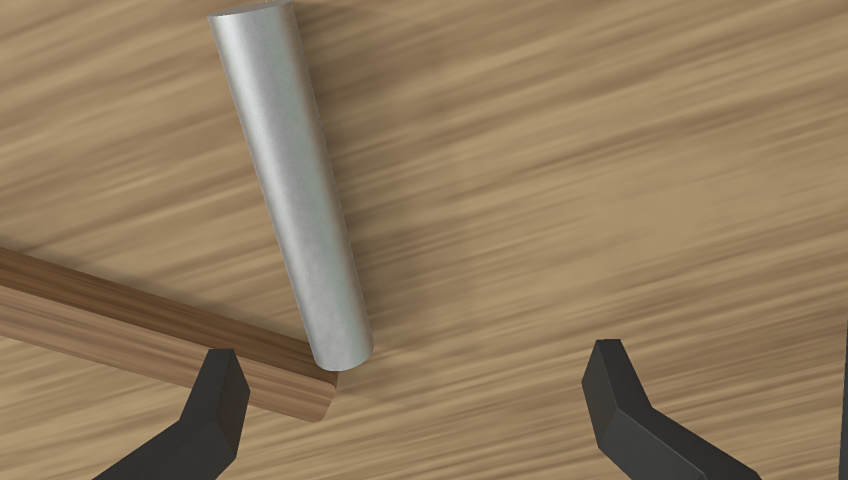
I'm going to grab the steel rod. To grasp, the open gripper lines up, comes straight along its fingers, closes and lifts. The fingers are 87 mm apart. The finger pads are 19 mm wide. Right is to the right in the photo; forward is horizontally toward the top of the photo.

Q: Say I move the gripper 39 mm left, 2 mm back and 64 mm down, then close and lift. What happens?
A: The fingers miss it, and close on air.

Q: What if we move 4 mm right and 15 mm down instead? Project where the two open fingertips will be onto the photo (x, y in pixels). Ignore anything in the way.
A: (271, 333) and (588, 325)

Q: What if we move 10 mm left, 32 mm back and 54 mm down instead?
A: (267, 336) and (507, 330)
